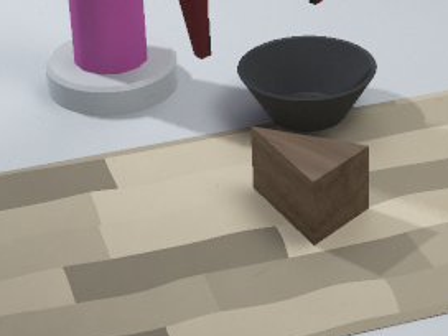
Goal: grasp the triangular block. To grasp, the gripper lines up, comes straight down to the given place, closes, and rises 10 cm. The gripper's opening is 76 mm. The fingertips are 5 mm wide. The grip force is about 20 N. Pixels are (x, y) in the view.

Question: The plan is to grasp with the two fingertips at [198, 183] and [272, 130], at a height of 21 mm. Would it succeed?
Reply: No
